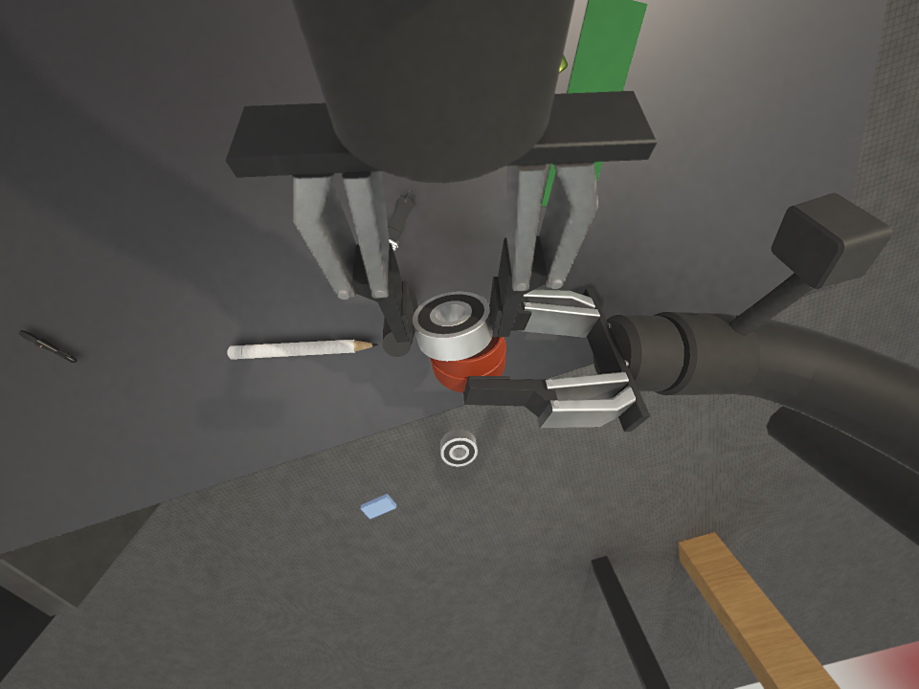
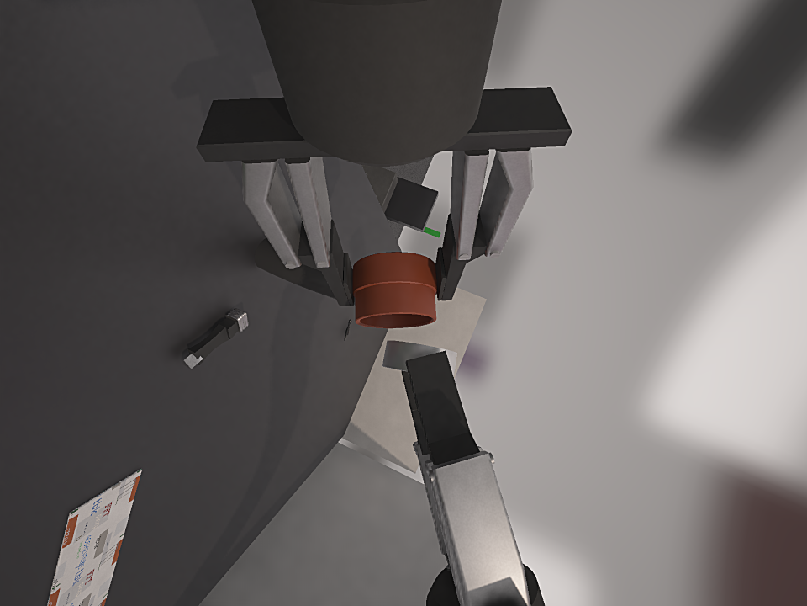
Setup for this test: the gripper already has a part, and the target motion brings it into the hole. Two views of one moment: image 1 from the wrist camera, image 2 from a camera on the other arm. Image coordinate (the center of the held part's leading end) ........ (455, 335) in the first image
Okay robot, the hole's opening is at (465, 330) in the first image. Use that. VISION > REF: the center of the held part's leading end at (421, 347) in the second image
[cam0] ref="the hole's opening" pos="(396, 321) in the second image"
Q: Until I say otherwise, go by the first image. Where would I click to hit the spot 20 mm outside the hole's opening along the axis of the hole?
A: (463, 308)
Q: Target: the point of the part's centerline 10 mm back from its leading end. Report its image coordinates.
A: (452, 321)
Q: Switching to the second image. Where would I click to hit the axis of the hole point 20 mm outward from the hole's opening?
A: (397, 354)
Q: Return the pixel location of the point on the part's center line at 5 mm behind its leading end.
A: (420, 355)
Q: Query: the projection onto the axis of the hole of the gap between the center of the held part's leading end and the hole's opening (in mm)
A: 15.3
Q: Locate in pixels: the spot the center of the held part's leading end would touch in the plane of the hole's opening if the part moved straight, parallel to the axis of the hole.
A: (420, 322)
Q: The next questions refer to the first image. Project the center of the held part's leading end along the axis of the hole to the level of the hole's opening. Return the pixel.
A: (457, 350)
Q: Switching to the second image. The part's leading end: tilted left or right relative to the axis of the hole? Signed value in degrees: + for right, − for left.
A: +12.4
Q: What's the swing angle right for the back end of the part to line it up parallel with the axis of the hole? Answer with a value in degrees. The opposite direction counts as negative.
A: +12.4
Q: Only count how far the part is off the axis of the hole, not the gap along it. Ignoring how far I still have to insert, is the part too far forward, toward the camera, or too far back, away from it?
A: It's too far back.
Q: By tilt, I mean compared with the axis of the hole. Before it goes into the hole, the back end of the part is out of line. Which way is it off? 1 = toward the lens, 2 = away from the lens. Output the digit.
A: 2
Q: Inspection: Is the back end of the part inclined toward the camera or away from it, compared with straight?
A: The back end is inclined 2.7° away from the camera.
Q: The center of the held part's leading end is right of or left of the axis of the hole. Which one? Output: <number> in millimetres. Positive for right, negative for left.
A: +15.3
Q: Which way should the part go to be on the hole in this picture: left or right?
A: left
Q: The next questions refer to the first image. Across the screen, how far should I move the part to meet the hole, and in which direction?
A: 6.5 mm to the right
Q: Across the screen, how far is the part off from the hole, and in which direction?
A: 6.5 mm to the left
